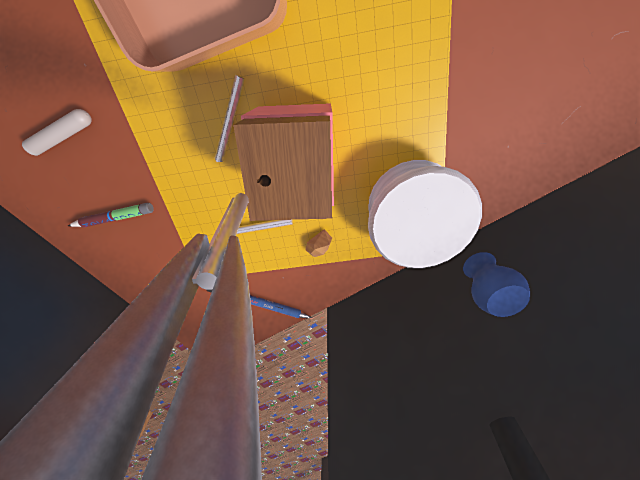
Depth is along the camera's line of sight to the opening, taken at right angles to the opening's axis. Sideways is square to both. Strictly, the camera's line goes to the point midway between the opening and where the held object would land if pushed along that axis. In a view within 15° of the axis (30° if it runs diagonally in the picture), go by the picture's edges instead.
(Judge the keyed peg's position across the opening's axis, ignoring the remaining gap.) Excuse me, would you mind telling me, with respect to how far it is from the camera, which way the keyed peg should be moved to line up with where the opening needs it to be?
Nearer the camera
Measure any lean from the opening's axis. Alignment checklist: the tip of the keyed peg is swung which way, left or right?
left
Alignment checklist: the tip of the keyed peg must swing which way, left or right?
right
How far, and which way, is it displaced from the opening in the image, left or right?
6.3 mm left
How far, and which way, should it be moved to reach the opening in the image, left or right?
6.3 mm right
